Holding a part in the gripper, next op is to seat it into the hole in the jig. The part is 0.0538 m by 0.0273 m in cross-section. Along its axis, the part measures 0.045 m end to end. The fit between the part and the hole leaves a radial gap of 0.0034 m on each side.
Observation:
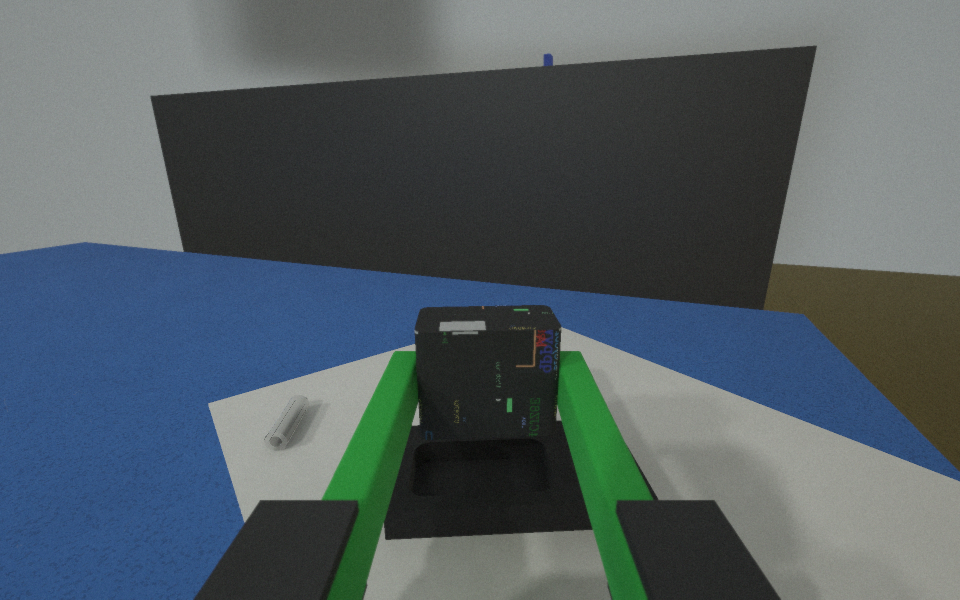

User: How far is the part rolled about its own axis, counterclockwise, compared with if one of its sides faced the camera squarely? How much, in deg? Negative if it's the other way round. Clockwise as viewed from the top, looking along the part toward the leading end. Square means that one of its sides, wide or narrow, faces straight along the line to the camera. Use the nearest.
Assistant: 3
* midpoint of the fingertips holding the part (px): [487, 370]
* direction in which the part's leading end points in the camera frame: [0.00, 0.96, 0.30]
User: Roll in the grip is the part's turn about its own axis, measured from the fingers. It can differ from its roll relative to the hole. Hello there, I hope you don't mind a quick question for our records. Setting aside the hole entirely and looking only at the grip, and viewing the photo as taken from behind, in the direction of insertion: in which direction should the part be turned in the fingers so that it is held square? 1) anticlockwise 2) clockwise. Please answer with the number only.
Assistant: 2
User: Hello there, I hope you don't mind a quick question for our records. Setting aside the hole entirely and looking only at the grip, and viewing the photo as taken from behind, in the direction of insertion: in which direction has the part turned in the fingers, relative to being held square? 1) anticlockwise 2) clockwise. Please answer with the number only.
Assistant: 1
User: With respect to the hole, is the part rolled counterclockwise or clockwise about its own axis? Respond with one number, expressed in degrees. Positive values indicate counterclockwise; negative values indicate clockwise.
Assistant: 0
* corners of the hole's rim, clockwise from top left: [415, 442], [542, 438], [558, 490], [406, 497]
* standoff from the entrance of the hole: 25 mm
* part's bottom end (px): [487, 418]
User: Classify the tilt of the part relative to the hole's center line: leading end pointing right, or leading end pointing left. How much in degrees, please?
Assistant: 0 deg
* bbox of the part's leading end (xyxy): [419, 398, 557, 440]
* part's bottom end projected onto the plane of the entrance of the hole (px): [487, 467]
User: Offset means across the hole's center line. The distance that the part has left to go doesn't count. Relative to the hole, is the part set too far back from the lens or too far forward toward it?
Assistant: Too far forward toward the lens, 1 mm.
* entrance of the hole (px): [481, 464]
